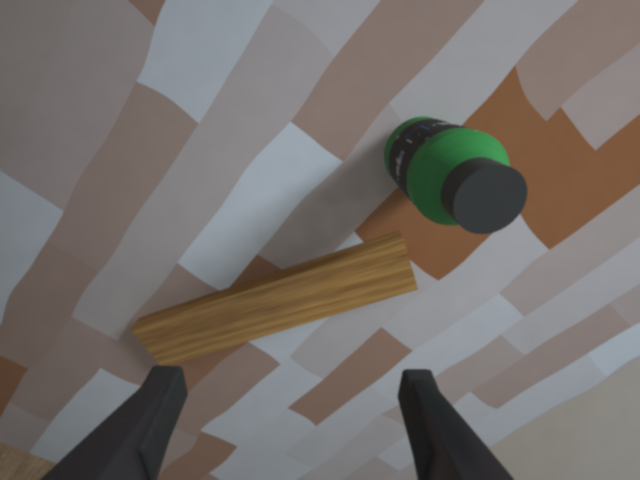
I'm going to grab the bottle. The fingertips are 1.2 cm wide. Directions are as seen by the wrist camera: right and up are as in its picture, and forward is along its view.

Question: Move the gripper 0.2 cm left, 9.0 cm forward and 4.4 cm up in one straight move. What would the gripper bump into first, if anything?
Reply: Nothing
